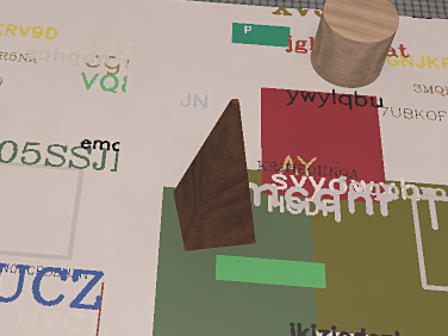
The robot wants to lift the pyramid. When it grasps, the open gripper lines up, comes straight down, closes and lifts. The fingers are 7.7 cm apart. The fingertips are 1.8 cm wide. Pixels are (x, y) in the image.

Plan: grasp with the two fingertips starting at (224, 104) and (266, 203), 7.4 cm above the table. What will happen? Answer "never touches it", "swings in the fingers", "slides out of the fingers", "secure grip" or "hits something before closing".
secure grip
